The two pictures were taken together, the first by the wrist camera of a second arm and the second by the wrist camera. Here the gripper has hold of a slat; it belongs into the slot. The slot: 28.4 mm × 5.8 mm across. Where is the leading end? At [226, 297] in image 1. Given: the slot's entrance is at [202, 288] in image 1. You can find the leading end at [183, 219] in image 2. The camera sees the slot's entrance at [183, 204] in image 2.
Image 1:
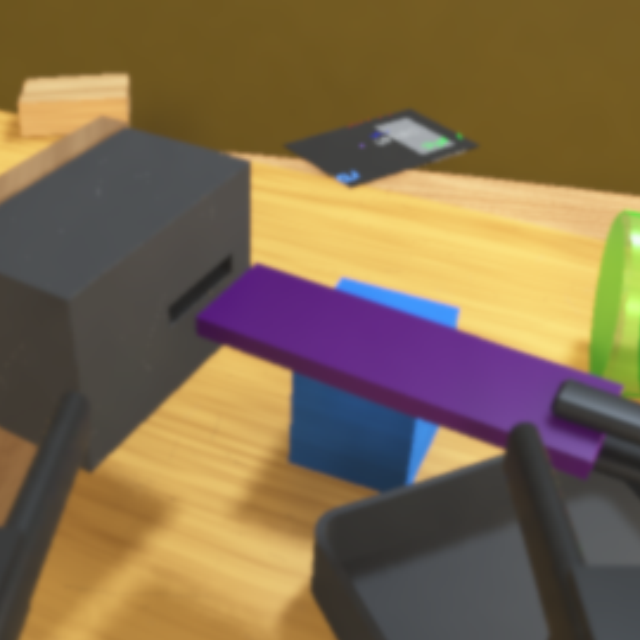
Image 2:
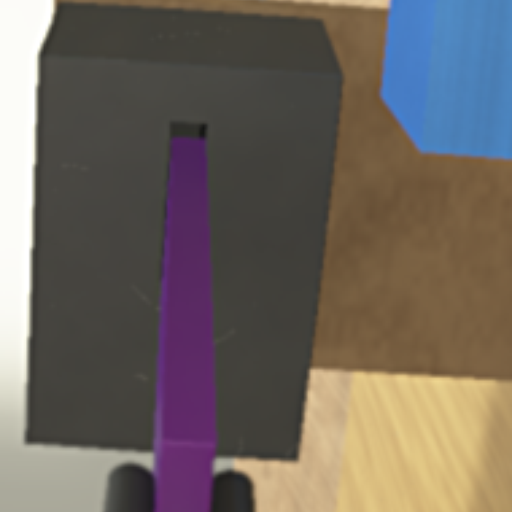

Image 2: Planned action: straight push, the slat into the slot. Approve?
Yes. It's lined up and straight, so push it straight in.
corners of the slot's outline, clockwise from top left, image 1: [169, 307], [232, 253], [232, 271], [170, 326]
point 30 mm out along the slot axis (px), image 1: [306, 325]
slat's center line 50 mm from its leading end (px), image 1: [411, 362]
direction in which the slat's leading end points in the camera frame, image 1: [-0.85, -0.29, 0.44]
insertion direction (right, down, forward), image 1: [-0.85, -0.29, 0.44]
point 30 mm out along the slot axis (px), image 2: [182, 275]
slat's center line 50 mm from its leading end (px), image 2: [181, 356]
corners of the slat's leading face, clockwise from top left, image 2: [172, 136], [206, 138], [193, 299], [160, 297]
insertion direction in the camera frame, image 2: [0.07, -0.40, 0.92]
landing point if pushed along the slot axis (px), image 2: [183, 203]
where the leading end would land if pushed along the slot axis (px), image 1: [202, 288]
